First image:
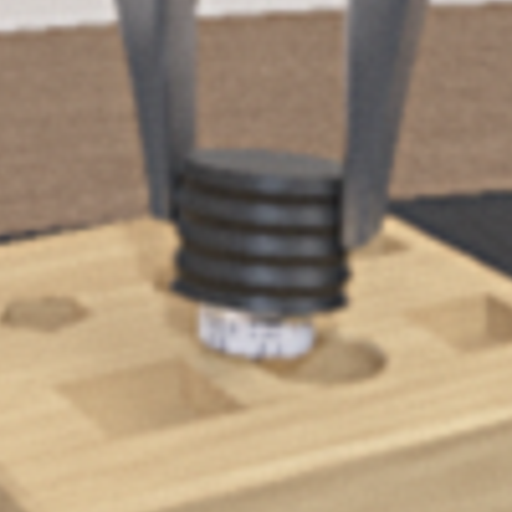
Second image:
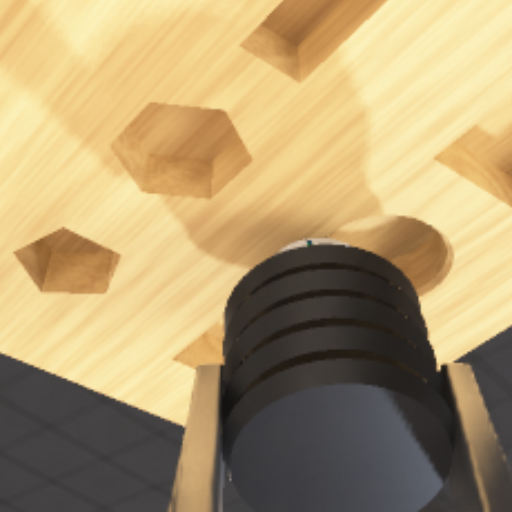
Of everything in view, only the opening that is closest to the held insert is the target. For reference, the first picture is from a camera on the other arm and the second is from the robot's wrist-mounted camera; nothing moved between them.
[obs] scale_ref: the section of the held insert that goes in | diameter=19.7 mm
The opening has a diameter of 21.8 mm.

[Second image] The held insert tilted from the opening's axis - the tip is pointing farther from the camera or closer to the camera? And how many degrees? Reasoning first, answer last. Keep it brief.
If it were straight, the held insert would be seen about 54° from end-on
It's seen about 45° from end-on
Its tail end leans 54 - 45 = 9° closer to the camera, so its tip points farther from the camera
Answer: farther, 9 degrees
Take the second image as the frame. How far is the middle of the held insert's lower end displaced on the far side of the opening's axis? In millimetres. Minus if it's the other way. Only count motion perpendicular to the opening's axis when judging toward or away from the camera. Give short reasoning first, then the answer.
The second image: tip at (316, 282), opening at (383, 262)
The first image: tip at (255, 341), opening at (321, 356)
Let g be the gap along the axis, d the offset away from the second image's camera, and s the offset to the right in the second image
s ≈ -11.5 mm
In the second image it looks 1.7 mm out along the axis: 0.8 g + 0.6 d + 0.03 s = 1.7
In the first image it looks 2.3 mm out along the axis: 0.92 g - 0.39 d - 0.07 s = 2.3
Solving: g = 2.0 mm, d = 0.8 mm
Answer: 0.8
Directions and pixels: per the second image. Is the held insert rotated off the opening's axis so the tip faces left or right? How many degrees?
left, 3 degrees
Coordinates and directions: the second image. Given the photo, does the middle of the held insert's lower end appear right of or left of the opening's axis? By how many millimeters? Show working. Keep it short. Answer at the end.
Tip at (316, 282), opening at (383, 262)
Gap along the axis ≈ 2.0 mm
Pushed straight in, it lands at (315, 271)
Its miss has a component of 67.9 px left
Scale that way ≈ 5.92 px/mm
Offset = 67.9 / 5.92 = 11.5 mm
Answer: left, 11.5 mm
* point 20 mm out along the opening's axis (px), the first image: (324, 247)
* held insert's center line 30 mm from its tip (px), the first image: (270, 169)
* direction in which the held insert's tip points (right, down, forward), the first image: [-0.06, 0.94, 0.35]
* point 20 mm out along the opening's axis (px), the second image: (403, 379)
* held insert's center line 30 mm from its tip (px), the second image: (339, 454)
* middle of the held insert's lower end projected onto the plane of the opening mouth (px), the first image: (255, 352)
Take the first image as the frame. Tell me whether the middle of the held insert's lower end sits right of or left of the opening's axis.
left
